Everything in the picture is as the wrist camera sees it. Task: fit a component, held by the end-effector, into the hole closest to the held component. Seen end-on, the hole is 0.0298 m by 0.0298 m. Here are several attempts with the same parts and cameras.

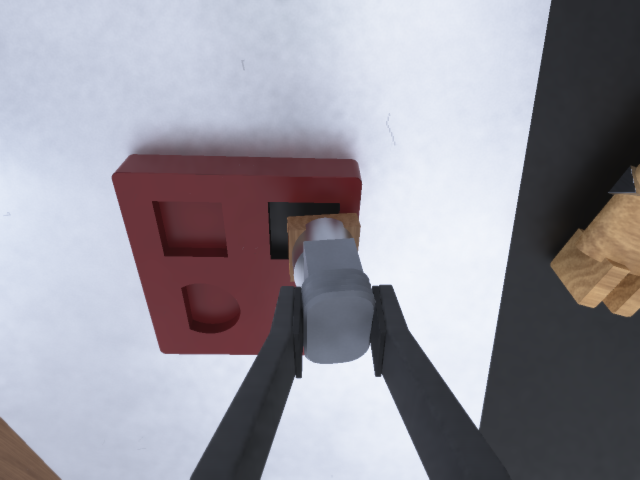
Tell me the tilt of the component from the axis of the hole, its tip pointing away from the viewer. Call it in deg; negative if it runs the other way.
-6
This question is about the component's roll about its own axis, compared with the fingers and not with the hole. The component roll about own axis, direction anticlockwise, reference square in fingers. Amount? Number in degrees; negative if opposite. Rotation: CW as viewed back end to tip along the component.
-2
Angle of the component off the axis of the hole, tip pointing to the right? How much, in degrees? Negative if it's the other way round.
-6
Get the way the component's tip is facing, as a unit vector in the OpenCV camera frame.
[-0.12, -0.65, 0.75]

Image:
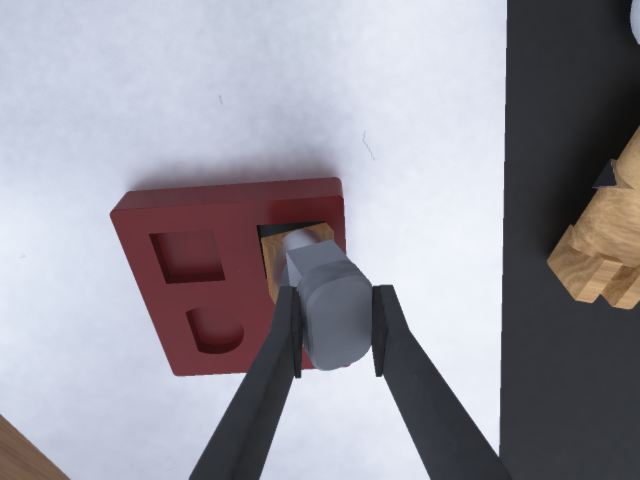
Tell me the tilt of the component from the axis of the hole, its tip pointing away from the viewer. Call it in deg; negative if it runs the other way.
6
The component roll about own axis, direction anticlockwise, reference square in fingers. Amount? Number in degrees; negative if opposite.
3
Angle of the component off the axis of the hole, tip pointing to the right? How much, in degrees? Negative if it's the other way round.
-21
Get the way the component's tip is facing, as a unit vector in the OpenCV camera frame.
[-0.37, -0.46, 0.81]

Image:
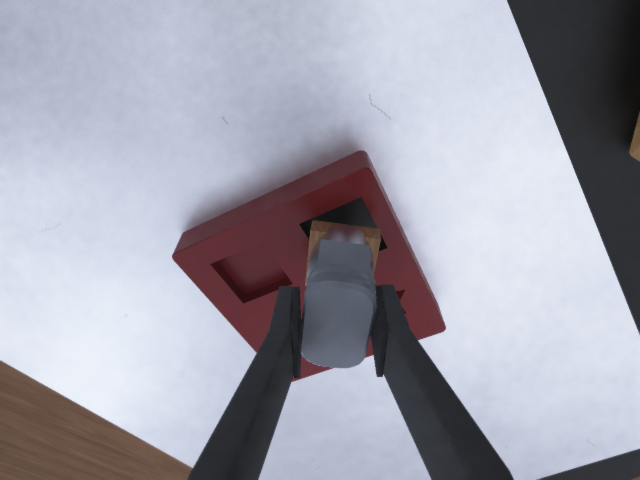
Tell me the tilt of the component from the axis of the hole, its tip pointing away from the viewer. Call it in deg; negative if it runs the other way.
4
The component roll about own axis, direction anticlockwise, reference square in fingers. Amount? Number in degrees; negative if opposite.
-6
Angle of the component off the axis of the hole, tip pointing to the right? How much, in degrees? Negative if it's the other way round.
5
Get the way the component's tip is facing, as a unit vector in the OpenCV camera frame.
[0.09, -0.53, 0.85]

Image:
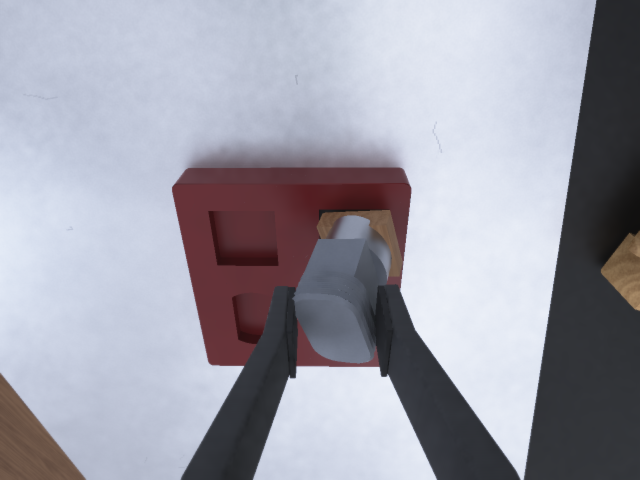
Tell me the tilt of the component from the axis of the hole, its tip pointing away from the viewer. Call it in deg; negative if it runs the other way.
-12
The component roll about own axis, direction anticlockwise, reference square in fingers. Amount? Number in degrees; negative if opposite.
17
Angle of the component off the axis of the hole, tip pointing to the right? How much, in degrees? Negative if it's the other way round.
17
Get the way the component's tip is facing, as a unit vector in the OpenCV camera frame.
[0.29, -0.69, 0.66]

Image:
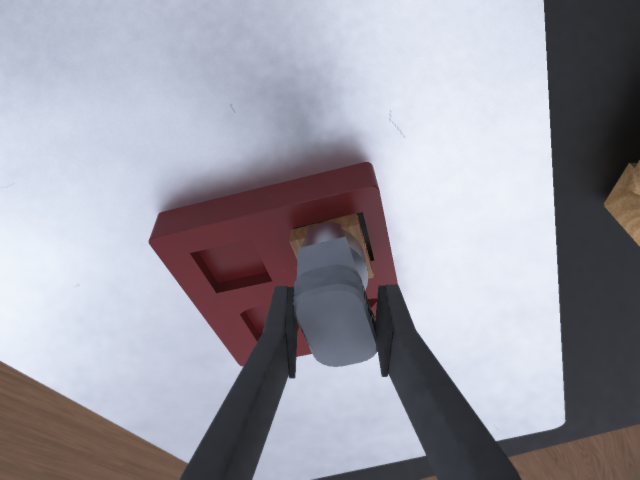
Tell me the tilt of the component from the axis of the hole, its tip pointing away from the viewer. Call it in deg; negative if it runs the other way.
8
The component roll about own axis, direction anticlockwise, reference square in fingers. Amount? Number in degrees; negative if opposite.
16
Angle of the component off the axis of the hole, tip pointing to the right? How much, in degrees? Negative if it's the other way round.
2
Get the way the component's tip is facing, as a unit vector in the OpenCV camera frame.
[-0.01, -0.58, 0.82]

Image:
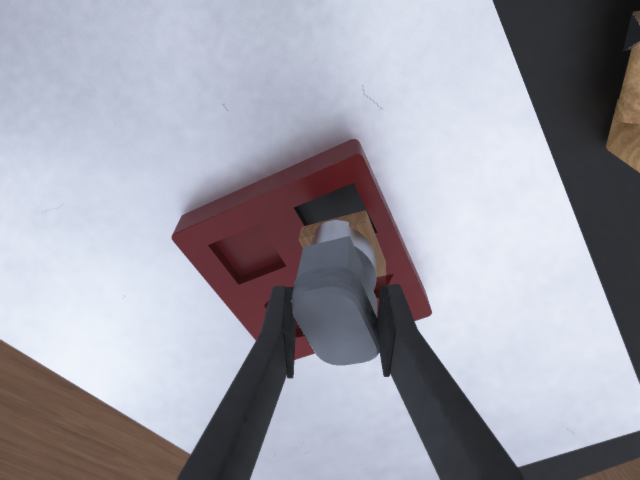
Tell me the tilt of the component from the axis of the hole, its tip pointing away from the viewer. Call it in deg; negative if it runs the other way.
-2
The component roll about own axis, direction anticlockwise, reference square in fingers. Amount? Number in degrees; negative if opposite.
21
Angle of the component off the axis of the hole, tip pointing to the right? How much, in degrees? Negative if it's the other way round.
7
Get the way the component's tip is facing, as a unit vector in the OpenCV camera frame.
[0.11, -0.61, 0.78]

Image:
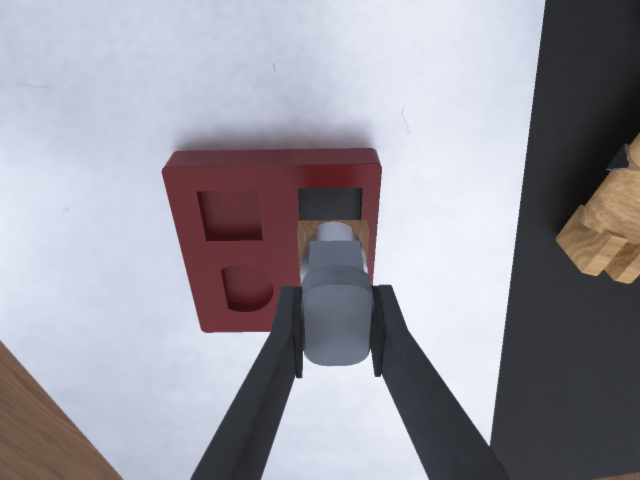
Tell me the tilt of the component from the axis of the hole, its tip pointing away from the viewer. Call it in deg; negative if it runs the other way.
0
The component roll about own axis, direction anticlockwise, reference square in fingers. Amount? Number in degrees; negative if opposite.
0
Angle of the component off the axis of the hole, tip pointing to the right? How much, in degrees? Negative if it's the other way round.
0
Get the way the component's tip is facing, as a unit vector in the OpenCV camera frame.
[-0.01, -0.58, 0.82]
